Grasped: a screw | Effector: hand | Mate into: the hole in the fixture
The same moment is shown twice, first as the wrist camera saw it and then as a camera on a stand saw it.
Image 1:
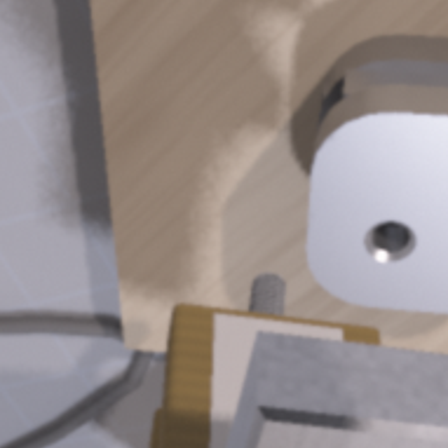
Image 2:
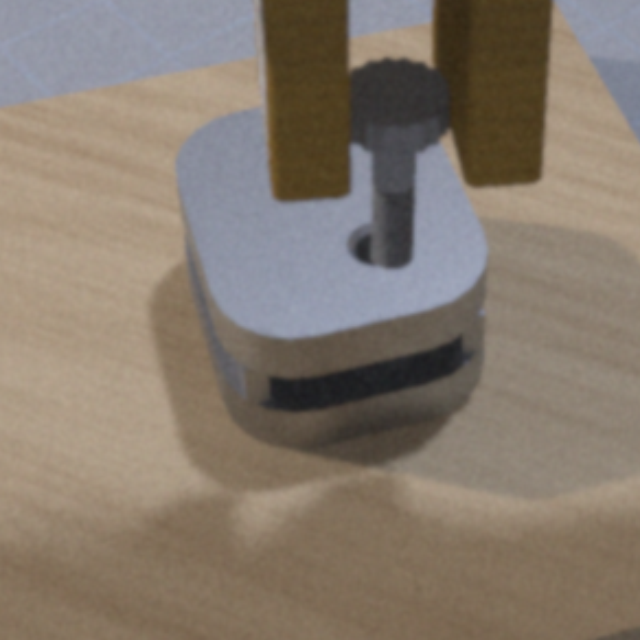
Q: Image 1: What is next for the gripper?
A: Move the screw 16.8 mm right and 2.9 mm farther from the camera. Then slide it straight in.
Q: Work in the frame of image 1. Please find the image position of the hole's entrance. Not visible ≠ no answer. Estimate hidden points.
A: (390, 241)
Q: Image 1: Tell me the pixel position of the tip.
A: (269, 284)
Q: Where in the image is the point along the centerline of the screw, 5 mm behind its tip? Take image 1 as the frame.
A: (266, 309)
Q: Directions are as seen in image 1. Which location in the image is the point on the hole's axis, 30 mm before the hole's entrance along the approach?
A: (383, 383)
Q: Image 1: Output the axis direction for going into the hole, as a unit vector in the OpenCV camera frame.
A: [0.14, -0.73, 0.67]
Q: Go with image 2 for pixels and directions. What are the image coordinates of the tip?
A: (392, 256)
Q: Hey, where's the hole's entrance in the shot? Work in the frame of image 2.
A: (377, 243)
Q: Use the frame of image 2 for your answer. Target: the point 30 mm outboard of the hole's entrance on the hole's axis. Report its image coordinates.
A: (373, 62)
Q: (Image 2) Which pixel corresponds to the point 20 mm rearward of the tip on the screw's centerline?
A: (394, 121)
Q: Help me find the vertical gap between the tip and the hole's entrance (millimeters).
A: 15.5 mm
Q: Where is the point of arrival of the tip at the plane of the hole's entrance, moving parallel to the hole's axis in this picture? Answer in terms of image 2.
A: (393, 345)
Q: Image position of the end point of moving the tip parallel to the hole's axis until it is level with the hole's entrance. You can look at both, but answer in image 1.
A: (279, 217)
